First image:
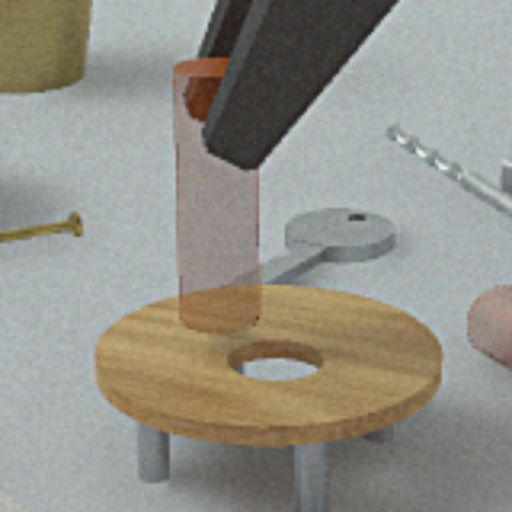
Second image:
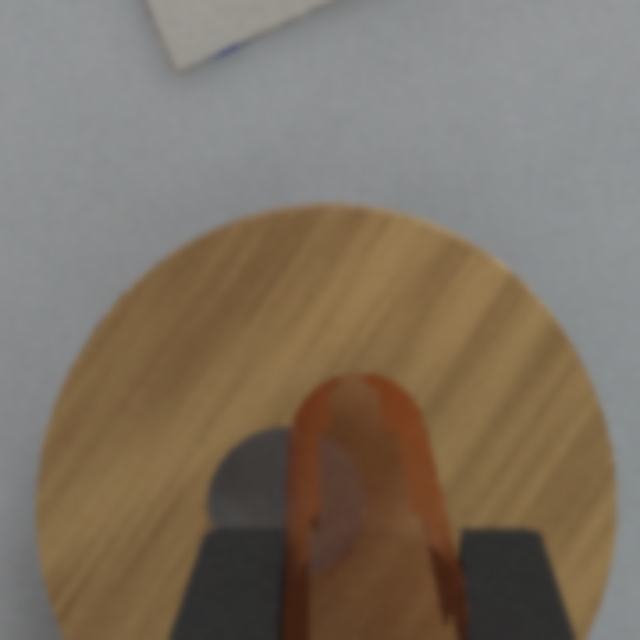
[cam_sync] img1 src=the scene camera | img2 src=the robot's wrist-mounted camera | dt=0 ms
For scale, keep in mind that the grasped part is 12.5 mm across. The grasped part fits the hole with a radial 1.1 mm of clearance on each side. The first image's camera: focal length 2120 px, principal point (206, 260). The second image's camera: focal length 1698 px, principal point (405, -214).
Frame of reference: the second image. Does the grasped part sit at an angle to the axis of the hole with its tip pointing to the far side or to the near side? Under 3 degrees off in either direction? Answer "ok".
ok
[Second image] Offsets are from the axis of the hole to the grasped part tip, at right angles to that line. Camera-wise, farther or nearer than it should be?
Nearer
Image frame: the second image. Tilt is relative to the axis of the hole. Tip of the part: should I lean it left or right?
Right.
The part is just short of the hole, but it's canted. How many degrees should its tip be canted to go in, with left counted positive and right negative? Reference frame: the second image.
-2°
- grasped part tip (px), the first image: (220, 321)
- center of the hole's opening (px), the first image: (275, 360)
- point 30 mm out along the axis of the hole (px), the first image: (275, 172)
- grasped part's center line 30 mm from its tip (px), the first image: (216, 132)
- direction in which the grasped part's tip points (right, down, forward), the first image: [0.02, 0.94, 0.33]
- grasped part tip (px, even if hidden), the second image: (357, 440)
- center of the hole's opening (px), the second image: (285, 509)
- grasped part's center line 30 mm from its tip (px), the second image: (370, 568)
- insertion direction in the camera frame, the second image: [-0.02, 0.08, 1.00]
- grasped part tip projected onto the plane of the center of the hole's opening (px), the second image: (358, 426)
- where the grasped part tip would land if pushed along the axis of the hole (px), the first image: (220, 346)
